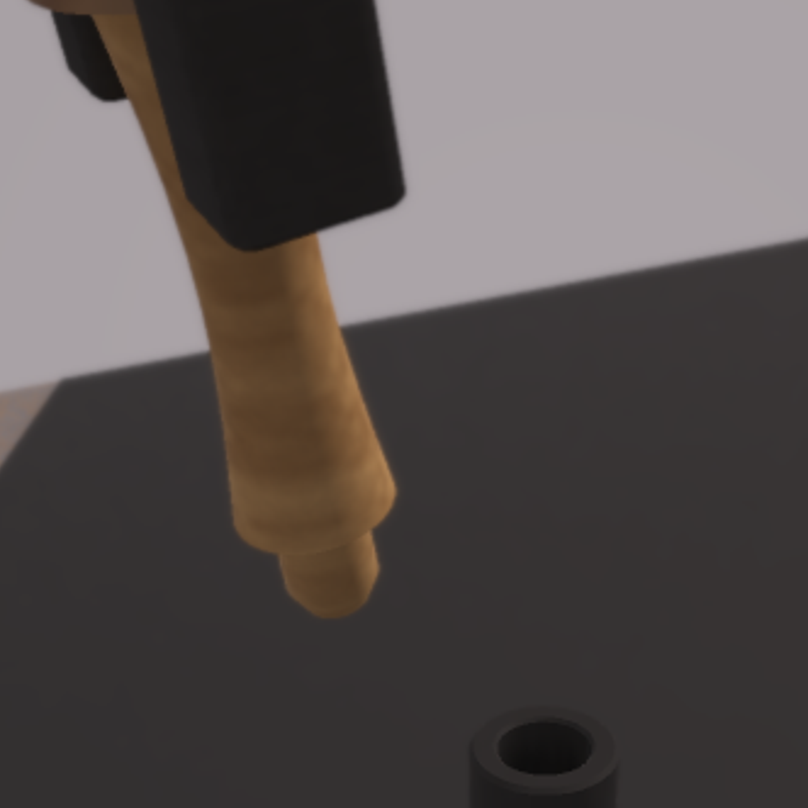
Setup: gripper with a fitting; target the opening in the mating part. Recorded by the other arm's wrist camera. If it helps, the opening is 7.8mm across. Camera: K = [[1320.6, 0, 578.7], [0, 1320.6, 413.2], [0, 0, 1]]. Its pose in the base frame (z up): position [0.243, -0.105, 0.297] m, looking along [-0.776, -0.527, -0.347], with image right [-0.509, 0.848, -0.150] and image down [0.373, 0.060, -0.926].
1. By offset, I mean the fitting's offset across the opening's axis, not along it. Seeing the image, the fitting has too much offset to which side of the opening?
The left
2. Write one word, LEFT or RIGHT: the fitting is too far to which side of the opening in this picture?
LEFT
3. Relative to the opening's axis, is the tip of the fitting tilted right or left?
Right
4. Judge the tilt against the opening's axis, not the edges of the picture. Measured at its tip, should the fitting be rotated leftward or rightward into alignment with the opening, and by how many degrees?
Leftward, 7.5°
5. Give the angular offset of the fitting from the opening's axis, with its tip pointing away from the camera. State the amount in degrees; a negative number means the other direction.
14.1
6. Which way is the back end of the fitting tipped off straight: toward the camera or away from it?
The back end is tipped toward the camera.
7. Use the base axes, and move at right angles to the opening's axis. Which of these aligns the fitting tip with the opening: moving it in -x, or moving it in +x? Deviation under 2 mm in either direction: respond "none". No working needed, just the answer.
-x
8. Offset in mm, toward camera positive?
-6 mm
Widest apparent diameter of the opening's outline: 94 px
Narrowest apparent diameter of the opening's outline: 54 px
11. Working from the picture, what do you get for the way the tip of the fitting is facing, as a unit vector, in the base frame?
[-0.17, -0.18, -0.97]
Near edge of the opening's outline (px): x=548, y=772
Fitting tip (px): x=337, y=596
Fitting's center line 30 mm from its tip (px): x=260, y=277
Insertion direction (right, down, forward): [-0.03, 0.94, 0.34]
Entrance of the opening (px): x=544, y=744
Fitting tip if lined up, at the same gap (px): x=547, y=629
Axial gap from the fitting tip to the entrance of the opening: 11 mm
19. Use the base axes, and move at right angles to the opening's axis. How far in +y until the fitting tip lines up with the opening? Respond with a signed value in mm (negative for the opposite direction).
17
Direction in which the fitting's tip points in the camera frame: [0.08, 0.82, 0.56]
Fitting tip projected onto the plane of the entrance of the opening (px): x=341, y=709
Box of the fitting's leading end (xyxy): [306, 576, 368, 618]
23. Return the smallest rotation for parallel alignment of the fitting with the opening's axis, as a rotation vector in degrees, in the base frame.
[2, -16, 3]
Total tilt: 15.9 deg
